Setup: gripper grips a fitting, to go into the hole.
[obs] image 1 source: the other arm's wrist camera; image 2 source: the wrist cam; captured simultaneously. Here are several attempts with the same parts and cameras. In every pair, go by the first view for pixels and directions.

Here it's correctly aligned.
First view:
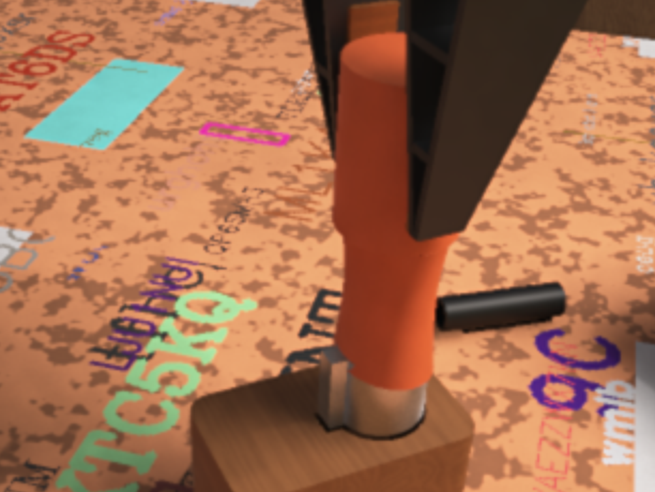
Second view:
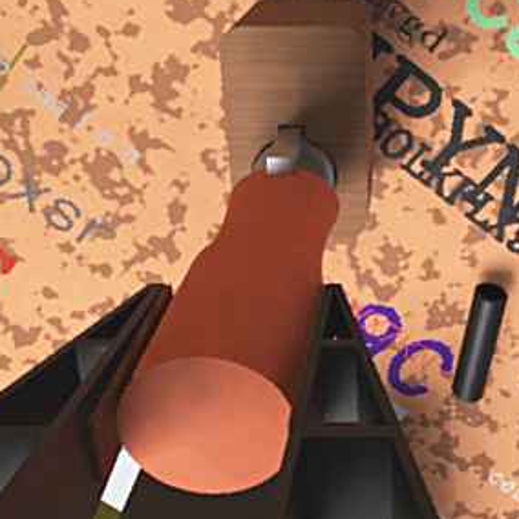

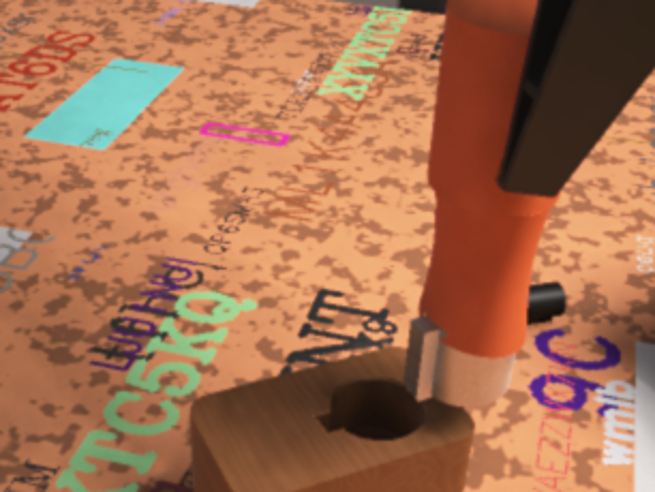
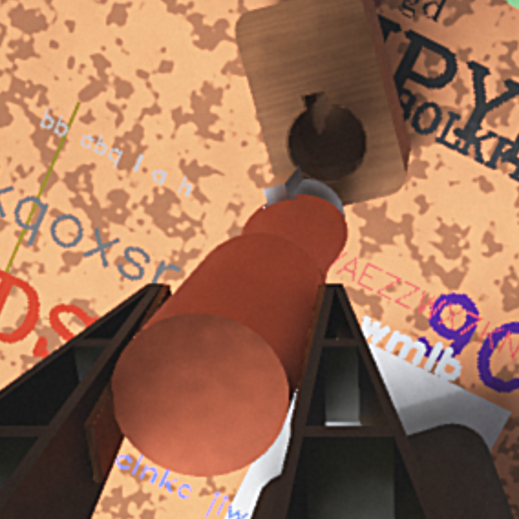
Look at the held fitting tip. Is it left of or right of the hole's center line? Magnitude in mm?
right, 19.7 mm
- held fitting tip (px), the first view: [462, 377]
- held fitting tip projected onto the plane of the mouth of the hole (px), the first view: [456, 411]
